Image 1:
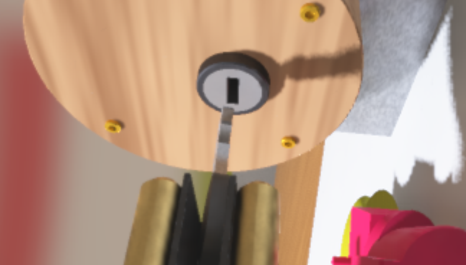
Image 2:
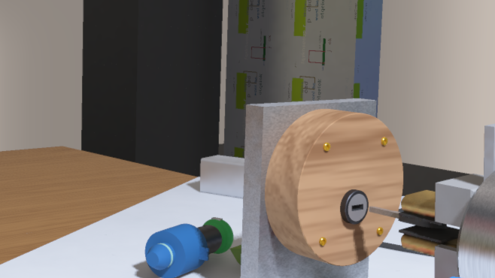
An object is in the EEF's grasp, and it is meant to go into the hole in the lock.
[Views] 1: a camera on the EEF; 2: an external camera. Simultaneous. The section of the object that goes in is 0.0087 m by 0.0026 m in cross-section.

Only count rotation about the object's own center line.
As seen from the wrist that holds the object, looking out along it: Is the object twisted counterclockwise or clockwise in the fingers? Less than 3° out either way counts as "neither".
Clockwise

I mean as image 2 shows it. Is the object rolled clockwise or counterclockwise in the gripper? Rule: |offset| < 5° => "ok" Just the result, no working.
Clockwise
